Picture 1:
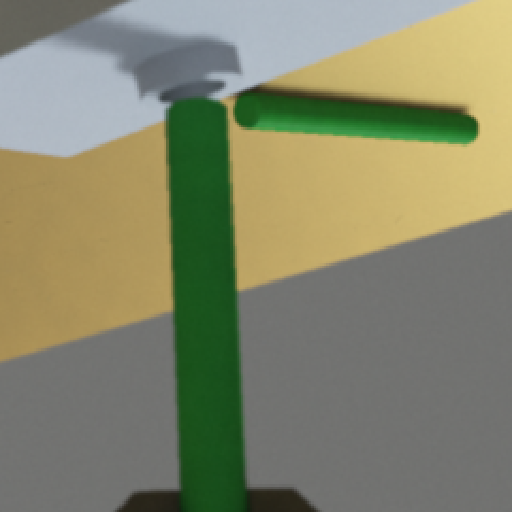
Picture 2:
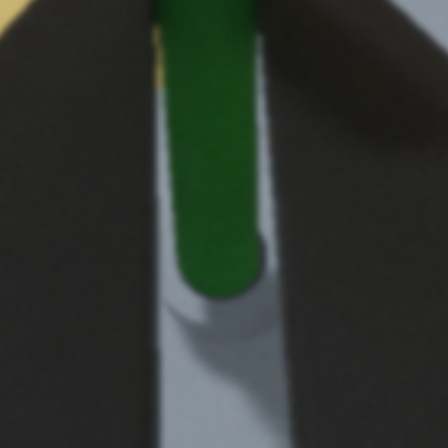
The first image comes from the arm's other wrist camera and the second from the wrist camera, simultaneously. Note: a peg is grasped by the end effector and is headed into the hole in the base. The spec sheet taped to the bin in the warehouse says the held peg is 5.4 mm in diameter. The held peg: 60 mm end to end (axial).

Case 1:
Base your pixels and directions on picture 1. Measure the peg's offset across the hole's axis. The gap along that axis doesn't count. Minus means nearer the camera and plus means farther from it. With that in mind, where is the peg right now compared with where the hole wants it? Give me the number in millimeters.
-0.9 mm
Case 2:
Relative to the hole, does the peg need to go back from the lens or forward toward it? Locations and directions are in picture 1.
Back from the lens, 0.9 mm.
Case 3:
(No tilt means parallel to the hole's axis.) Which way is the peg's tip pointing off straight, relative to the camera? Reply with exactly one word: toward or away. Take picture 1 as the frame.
away
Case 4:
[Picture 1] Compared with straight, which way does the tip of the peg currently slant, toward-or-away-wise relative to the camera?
Away from the camera
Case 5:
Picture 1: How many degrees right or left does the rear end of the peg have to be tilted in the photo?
10° right.
